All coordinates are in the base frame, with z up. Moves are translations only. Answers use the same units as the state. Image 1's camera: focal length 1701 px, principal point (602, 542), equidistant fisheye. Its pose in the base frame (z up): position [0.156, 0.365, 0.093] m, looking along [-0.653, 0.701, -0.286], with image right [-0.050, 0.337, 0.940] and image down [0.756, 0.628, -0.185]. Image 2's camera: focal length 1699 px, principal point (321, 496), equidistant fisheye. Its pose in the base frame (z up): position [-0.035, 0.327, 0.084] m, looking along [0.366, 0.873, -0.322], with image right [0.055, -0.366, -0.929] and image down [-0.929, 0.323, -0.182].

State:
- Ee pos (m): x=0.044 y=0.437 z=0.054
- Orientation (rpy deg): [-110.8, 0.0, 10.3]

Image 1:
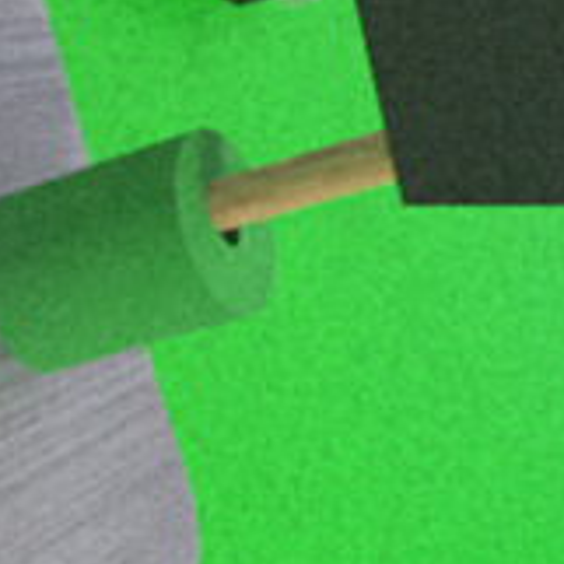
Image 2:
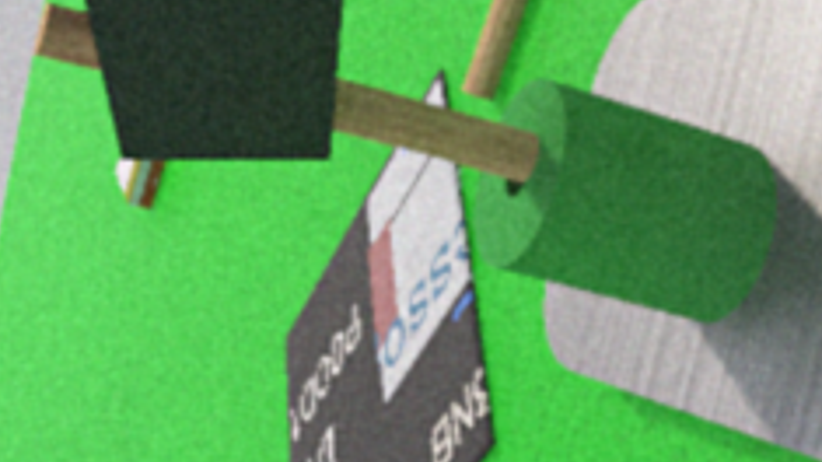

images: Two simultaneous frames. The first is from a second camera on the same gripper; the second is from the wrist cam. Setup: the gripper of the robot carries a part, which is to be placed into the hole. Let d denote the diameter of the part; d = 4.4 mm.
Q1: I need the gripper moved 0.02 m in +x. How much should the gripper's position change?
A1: x=0.020 y=0.000 z=0.000
